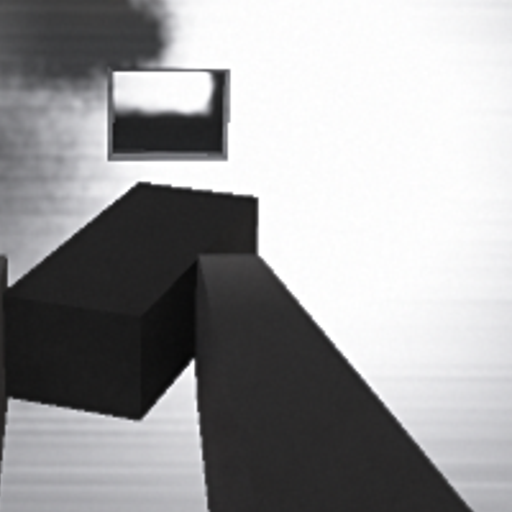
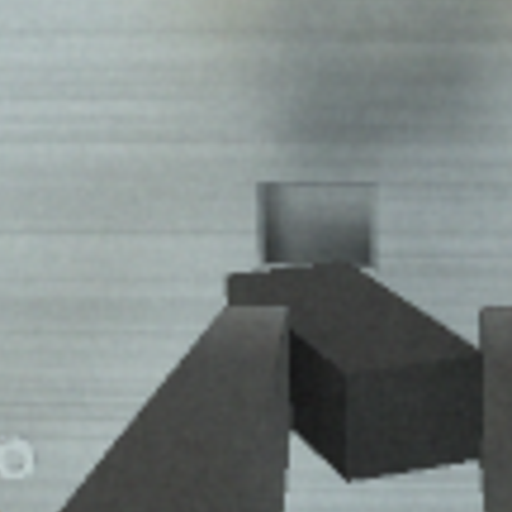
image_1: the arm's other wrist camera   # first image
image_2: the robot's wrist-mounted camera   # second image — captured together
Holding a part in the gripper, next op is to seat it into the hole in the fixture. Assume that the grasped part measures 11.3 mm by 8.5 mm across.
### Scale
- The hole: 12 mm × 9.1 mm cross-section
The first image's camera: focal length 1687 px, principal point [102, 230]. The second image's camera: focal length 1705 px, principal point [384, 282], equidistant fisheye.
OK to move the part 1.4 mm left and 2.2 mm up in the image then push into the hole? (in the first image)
No. Tilt the part's tail end 23° right and 2° up in the image, pivoting on its leading end. Then make that move, and guide it straight in.
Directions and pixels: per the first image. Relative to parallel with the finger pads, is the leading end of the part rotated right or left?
right
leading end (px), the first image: [198, 233]
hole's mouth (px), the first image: [168, 114]
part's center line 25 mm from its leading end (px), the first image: [88, 339]
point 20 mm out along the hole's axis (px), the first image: [176, 165]
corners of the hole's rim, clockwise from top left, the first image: [113, 72], [225, 73], [222, 155], [112, 155]
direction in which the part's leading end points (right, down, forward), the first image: [0.38, -0.32, 0.86]
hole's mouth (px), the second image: [317, 228]
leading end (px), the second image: [287, 313]
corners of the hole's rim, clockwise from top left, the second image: [262, 186], [373, 187], [372, 269], [263, 268]
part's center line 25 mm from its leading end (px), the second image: [398, 402]
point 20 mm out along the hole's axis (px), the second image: [310, 287]
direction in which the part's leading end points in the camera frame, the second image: [-0.38, -0.25, 0.89]
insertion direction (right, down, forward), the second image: [0.00, -0.31, 0.95]
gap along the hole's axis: 34.1 mm
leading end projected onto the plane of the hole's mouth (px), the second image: [304, 208]
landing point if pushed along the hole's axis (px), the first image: [181, 134]
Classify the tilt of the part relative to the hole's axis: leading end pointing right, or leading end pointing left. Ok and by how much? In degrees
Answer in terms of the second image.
left, 22°
